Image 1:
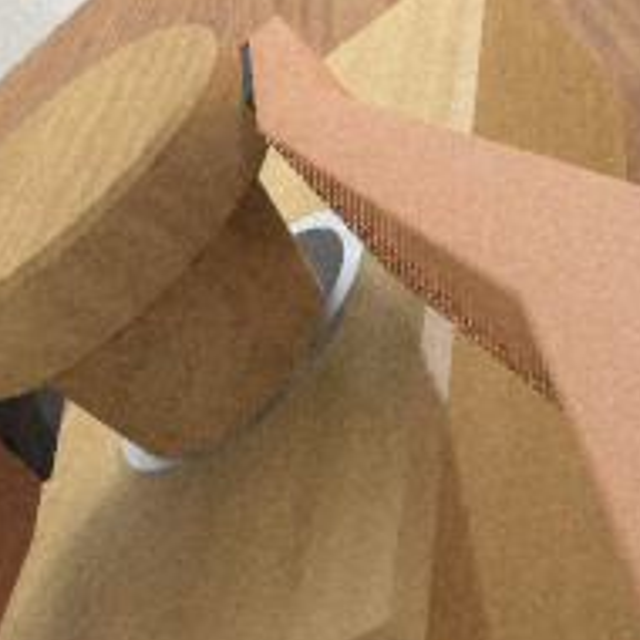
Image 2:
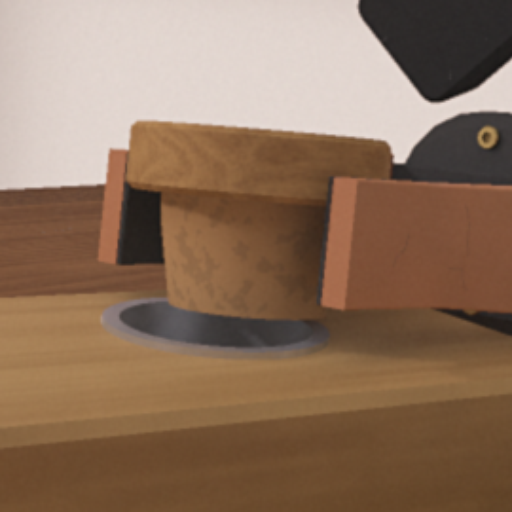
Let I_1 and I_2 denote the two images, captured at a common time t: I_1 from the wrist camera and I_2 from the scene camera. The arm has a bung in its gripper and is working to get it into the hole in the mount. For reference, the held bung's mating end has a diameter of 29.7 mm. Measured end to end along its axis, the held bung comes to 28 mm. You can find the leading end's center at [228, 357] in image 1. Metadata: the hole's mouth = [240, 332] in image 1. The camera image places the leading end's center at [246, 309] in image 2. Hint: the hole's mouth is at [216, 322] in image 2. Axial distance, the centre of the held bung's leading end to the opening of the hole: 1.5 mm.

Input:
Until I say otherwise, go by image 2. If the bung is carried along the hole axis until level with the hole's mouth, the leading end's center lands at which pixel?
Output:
[245, 318]
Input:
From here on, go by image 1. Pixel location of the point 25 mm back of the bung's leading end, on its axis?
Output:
[69, 187]
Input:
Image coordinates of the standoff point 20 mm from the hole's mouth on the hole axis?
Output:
[111, 205]
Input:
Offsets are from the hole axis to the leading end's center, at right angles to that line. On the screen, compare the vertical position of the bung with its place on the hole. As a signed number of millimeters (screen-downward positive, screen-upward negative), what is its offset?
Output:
+3 mm
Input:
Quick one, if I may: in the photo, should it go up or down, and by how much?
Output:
Up, 3 mm
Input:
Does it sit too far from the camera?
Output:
No.
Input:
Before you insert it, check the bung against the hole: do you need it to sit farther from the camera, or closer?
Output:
Farther
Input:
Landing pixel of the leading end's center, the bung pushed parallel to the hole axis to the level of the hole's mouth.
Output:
[237, 366]
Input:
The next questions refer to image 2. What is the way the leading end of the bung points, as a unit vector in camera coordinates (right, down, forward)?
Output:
[-0.08, 1.00, -0.01]
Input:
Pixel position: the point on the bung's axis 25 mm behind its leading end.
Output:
[259, 152]
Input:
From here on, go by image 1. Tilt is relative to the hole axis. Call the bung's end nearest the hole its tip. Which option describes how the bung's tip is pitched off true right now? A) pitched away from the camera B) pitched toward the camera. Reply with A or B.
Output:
A
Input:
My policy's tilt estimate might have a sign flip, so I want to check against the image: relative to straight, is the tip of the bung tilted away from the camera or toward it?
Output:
The tip is tilted away from the camera.
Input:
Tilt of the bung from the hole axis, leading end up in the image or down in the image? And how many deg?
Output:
down, 2°
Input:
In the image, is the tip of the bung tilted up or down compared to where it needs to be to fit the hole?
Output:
down
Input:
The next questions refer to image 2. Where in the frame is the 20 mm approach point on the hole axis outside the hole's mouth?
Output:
[227, 196]
